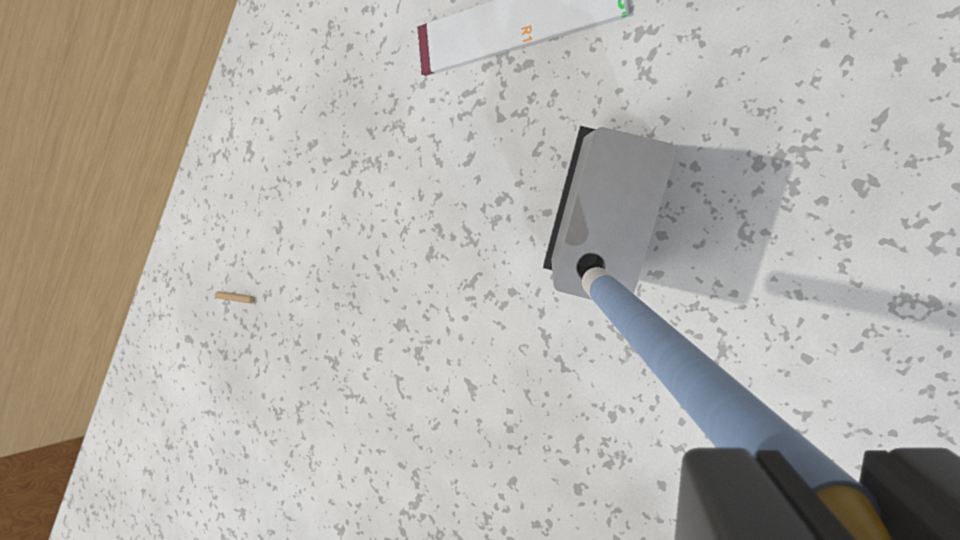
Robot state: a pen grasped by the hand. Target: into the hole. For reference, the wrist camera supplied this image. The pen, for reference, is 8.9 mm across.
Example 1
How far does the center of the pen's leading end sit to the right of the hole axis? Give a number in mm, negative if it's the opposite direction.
0.1
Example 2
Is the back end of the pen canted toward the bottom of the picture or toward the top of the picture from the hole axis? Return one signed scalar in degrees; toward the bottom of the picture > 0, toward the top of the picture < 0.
0
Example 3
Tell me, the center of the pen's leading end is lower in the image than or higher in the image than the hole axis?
lower
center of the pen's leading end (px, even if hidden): [595, 281]
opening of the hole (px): [591, 267]
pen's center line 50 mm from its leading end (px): [636, 322]
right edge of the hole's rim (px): [605, 267]
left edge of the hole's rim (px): [576, 267]
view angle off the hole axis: 11°
